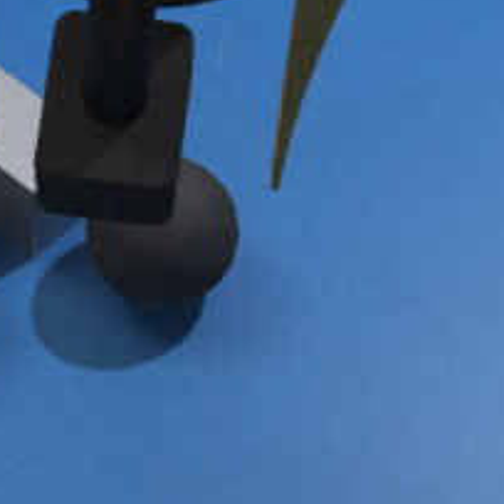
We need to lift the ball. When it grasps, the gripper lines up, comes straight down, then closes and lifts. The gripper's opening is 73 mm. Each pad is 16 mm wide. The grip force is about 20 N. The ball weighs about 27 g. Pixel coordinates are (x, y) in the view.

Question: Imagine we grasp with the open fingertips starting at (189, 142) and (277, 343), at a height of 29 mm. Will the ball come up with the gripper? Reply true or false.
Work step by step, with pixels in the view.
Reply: Way in: clear.
The fingers overlap it by 13 mm from their tips.
They meet a corner or a slope.
That's too steep for friction to hold.
Answer: false
